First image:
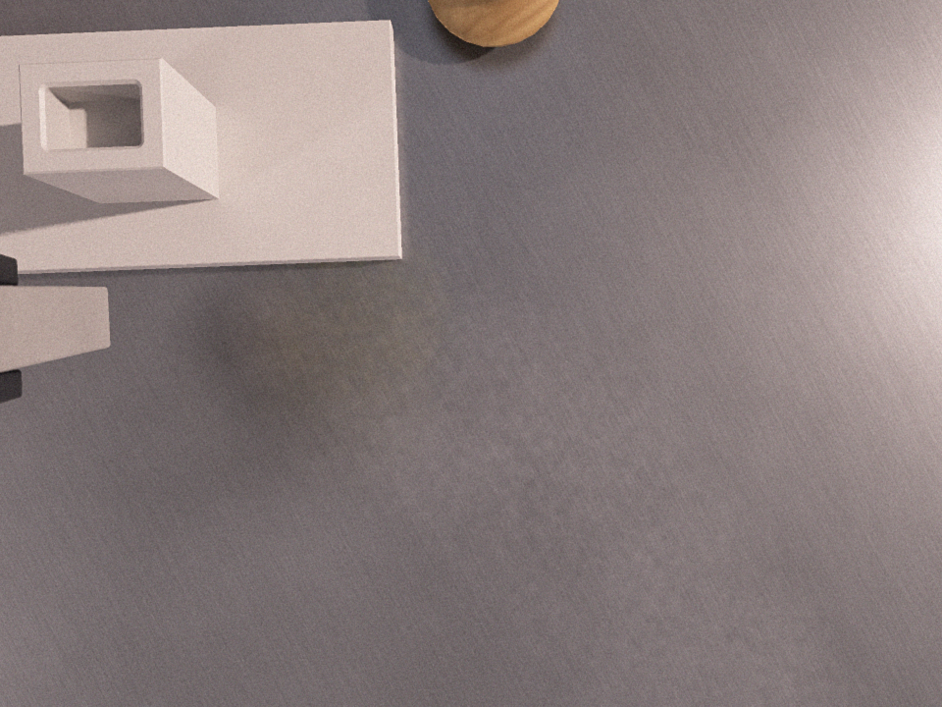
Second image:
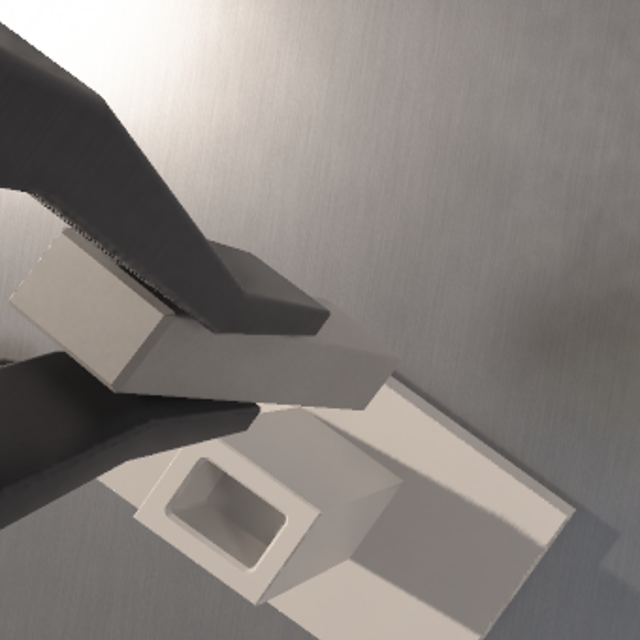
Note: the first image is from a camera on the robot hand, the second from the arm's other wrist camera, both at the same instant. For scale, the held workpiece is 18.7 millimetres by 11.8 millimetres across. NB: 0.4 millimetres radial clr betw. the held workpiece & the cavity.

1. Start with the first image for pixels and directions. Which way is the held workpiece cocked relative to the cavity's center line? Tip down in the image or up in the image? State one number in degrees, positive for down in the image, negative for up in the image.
-1
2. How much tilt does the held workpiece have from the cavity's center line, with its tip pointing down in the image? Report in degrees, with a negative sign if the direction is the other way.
-1
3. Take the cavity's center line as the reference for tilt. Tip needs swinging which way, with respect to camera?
Toward the camera.
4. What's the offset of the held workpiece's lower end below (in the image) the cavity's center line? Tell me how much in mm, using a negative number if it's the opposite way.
40.0
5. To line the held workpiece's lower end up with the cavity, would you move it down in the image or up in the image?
up
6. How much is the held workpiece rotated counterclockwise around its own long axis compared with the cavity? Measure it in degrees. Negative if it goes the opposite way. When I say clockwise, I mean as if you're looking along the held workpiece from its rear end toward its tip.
-1
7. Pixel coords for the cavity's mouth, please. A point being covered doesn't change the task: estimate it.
(91, 115)
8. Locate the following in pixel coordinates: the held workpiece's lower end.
(60, 318)
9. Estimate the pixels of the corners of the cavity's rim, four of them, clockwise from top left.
(42, 86), (138, 82), (140, 144), (45, 148)
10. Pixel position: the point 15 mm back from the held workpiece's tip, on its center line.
(31, 321)
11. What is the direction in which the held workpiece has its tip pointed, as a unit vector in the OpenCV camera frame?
[-0.11, -0.07, 0.99]
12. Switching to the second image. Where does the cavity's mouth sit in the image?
(226, 515)
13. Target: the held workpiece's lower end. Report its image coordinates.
(346, 355)
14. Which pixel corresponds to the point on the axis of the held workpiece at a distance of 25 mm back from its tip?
(262, 339)
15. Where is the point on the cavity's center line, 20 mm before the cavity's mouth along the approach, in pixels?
(157, 537)
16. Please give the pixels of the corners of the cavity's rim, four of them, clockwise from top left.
(203, 458), (286, 518), (249, 571), (166, 512)
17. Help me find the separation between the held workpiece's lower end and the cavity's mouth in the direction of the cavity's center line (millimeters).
8.4
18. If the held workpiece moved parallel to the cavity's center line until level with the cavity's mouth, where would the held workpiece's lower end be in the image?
(366, 353)
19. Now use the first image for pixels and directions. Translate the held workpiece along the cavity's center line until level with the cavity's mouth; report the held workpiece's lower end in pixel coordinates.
(79, 319)
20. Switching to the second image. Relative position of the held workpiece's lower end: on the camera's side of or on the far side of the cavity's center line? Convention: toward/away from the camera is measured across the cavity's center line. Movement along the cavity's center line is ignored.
camera's side
